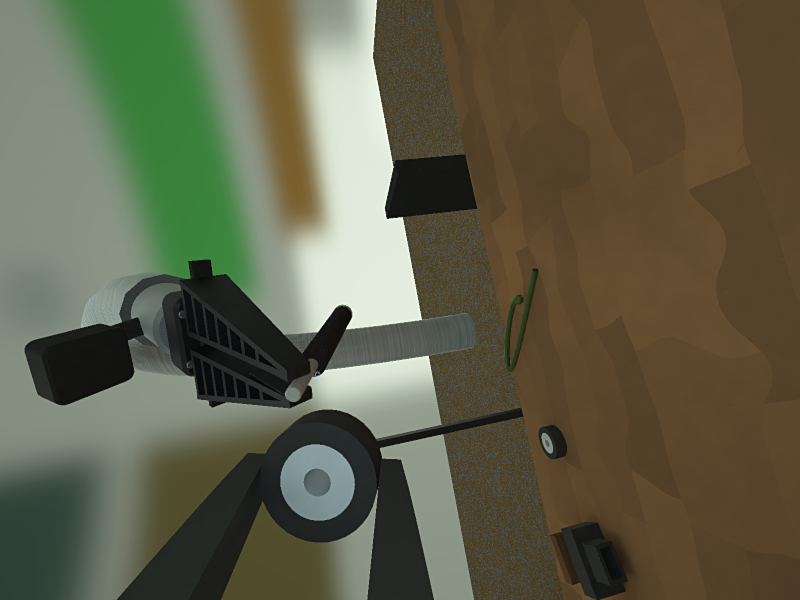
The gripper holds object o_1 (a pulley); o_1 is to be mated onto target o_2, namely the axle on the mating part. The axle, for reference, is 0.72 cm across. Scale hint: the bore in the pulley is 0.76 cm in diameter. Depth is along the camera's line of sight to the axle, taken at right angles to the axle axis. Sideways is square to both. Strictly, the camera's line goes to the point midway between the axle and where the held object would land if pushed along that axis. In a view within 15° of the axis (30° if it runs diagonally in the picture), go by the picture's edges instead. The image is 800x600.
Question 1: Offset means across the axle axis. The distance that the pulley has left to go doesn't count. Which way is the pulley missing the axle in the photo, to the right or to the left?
It's missing it to the right.
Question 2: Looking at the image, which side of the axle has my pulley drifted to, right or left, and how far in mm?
Right, 22.4 mm
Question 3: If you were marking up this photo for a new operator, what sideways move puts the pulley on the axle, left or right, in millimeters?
Left, 22.4 mm
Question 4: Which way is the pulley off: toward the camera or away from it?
Toward the camera, 16.0 mm.
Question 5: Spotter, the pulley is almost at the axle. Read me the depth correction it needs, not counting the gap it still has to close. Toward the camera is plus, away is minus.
-16.0 mm
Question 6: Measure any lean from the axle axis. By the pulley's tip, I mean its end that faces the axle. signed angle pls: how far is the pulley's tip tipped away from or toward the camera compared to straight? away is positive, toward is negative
+10.9°
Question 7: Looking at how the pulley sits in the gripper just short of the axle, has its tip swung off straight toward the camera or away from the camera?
Its tip has swung 10.9° away from the camera.
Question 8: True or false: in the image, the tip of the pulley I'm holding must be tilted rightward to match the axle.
False
